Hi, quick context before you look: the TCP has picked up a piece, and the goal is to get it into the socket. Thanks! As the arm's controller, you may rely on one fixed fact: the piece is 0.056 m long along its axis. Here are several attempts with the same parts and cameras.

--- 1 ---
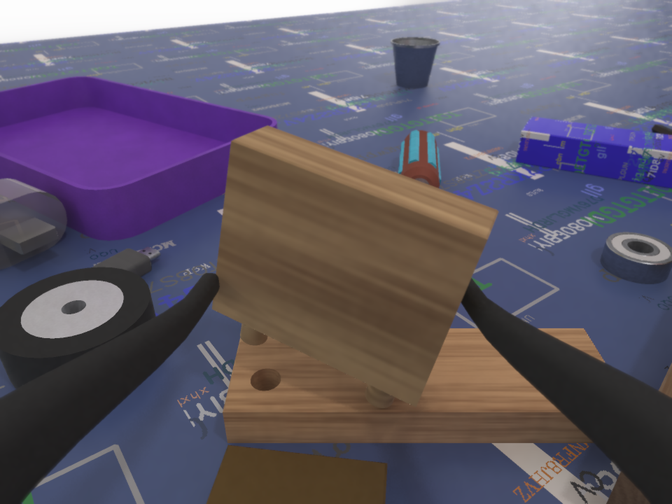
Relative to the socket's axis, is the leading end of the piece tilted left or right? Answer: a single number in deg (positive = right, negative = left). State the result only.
-12.2
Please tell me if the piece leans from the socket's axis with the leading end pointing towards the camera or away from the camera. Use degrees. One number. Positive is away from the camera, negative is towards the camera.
0.6
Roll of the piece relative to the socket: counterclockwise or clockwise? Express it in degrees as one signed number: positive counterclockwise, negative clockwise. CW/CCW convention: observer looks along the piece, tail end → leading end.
-23.8
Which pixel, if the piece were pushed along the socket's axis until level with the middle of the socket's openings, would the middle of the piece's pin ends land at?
(314, 379)
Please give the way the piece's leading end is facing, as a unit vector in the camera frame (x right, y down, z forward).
[-0.21, 0.83, 0.51]
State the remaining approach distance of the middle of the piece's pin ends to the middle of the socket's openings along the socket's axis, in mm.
5 mm

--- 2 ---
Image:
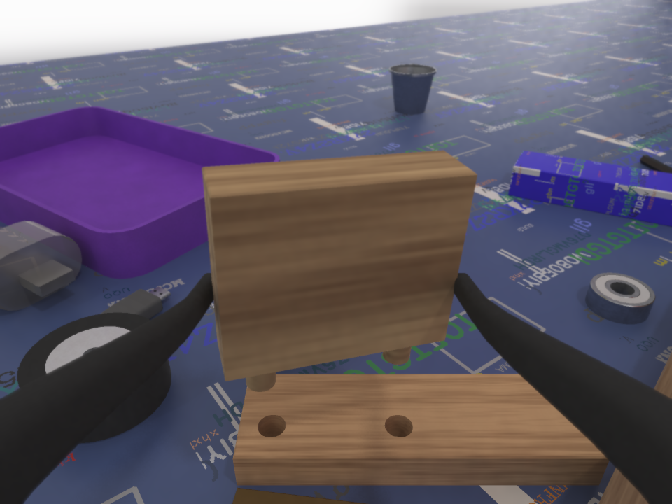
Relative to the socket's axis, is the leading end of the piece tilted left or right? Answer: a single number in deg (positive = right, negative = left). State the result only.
-2.7
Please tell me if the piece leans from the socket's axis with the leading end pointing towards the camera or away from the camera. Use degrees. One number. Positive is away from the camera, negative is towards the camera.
-0.6
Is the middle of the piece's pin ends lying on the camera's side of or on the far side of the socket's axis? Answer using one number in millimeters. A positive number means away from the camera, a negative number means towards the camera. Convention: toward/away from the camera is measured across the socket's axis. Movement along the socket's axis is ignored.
-3
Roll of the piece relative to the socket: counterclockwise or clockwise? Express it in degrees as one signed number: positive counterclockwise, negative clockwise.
17.9
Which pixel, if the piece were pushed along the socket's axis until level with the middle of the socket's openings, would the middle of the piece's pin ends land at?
(331, 434)
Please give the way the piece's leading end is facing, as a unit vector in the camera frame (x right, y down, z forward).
[-0.05, 0.86, 0.51]
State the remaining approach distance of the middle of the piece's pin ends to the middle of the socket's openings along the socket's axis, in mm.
25 mm

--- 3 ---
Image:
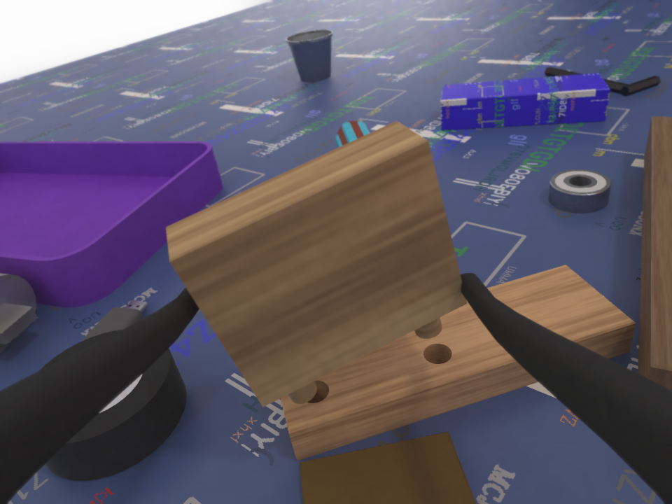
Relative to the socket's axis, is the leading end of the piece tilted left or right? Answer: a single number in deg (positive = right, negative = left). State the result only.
10.1
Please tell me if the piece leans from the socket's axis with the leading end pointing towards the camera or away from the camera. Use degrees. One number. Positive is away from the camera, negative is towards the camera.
1.9
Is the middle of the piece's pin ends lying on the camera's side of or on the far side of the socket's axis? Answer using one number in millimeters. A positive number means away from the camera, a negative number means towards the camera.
-6
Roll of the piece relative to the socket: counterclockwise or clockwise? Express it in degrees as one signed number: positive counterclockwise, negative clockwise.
3.7
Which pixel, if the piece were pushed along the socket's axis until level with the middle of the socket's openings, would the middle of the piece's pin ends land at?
(371, 388)
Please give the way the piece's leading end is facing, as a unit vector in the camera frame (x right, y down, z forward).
[0.31, 0.77, 0.56]
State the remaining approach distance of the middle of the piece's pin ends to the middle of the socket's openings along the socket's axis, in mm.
10 mm

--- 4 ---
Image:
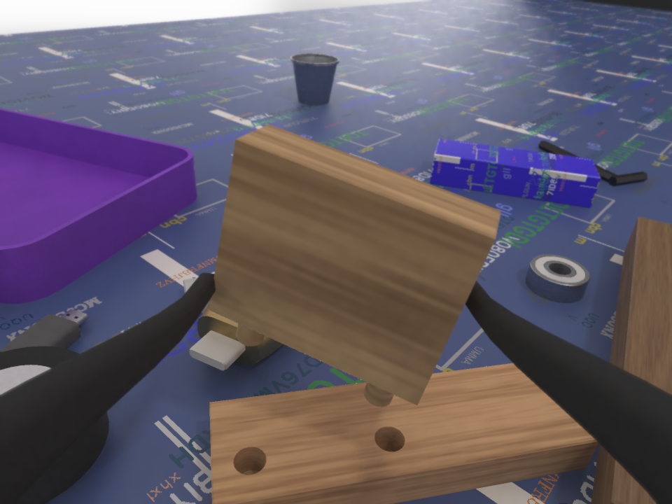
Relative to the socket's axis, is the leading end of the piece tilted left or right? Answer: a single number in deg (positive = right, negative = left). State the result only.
-11.0
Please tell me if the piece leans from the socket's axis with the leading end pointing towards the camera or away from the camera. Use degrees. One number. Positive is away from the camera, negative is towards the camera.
-0.5
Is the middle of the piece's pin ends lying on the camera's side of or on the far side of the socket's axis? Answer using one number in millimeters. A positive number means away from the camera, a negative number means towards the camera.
12
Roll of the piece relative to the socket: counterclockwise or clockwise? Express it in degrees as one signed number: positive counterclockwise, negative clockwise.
-33.3
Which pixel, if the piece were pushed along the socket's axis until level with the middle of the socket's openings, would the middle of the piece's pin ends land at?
(309, 413)
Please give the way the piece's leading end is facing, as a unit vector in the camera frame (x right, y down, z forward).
[-0.24, 0.83, 0.50]
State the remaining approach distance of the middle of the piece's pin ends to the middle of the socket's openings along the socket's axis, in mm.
17 mm

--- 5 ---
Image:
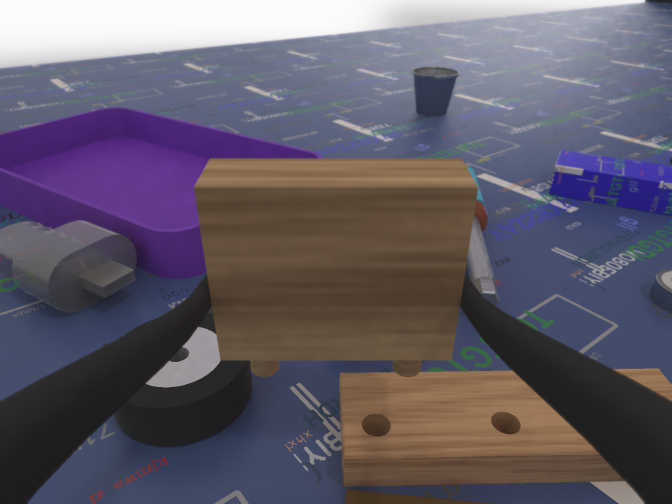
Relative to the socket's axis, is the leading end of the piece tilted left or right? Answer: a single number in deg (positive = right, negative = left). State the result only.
0.3
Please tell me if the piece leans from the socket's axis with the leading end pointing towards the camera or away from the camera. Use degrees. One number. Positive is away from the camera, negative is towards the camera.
1.2
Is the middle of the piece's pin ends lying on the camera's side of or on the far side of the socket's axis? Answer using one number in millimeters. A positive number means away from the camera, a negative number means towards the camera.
-5
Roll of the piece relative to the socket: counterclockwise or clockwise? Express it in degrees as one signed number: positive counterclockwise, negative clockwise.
-1.6
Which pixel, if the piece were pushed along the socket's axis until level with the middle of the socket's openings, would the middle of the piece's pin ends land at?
(335, 424)
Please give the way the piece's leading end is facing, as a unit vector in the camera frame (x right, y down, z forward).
[0.00, 0.85, 0.52]
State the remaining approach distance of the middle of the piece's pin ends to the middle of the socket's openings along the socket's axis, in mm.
21 mm

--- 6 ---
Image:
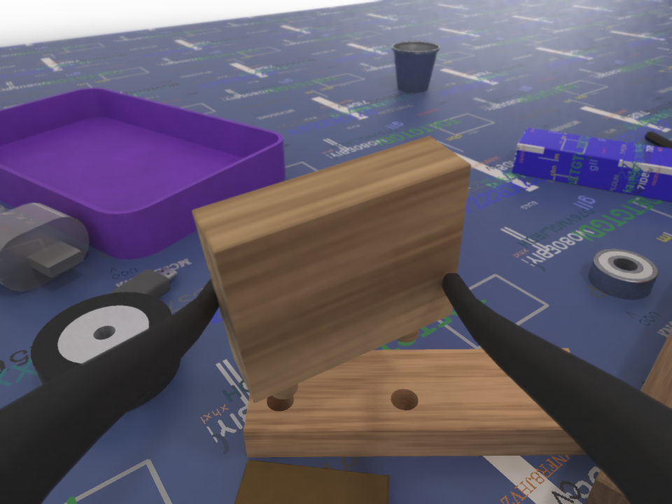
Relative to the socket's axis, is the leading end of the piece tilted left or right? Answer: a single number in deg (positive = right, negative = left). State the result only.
2.4
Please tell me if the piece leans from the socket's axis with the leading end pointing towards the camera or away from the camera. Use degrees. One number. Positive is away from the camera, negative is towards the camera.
7.0
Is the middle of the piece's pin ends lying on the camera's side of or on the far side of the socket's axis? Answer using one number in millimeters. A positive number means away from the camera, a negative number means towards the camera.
-4
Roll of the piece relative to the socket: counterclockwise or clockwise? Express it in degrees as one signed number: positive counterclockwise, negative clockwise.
26.9
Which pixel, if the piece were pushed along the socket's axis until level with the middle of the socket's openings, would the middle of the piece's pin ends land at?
(347, 411)
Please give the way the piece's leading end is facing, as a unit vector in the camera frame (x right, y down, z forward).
[0.05, 0.76, 0.64]
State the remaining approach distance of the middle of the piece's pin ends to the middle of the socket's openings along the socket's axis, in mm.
21 mm

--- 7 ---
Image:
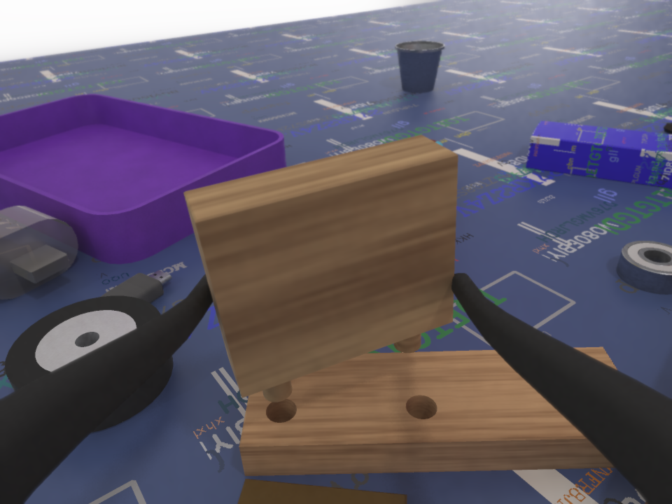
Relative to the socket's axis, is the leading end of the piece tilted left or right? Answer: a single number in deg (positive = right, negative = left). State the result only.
3.3
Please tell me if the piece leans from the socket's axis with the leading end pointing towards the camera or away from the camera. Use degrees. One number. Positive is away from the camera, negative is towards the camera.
0.2
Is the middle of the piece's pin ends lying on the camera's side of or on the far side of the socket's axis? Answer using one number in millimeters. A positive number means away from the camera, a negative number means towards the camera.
5
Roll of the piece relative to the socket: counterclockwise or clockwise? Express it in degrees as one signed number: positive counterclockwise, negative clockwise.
22.3
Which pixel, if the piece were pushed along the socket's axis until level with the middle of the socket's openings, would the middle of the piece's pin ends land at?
(346, 394)
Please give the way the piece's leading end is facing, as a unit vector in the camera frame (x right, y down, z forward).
[0.09, 0.85, 0.52]
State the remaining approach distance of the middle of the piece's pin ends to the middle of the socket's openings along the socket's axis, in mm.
10 mm

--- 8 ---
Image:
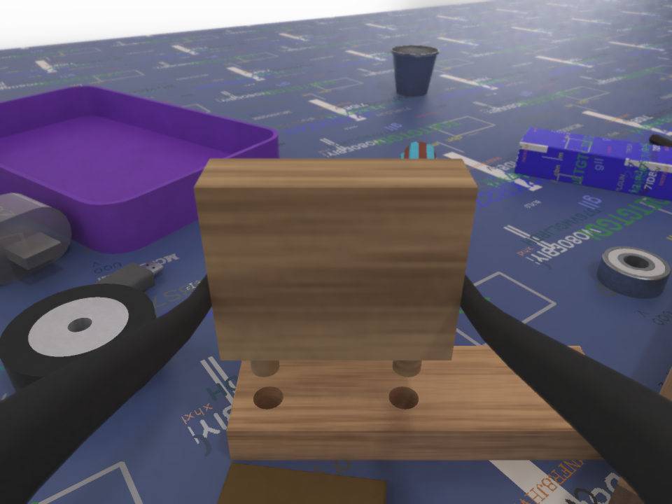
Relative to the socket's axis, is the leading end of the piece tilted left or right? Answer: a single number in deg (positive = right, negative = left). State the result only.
0.0
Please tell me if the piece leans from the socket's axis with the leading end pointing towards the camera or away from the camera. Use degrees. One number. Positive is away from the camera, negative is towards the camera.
0.0
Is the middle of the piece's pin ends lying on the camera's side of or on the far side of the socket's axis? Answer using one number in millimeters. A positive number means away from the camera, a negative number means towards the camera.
0
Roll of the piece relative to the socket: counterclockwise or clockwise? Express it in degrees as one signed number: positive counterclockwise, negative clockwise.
0.0
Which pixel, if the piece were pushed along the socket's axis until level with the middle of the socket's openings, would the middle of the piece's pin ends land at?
(335, 397)
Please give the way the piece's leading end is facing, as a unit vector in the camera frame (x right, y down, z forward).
[0.00, 0.85, 0.52]
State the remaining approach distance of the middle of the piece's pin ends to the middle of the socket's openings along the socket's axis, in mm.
11 mm
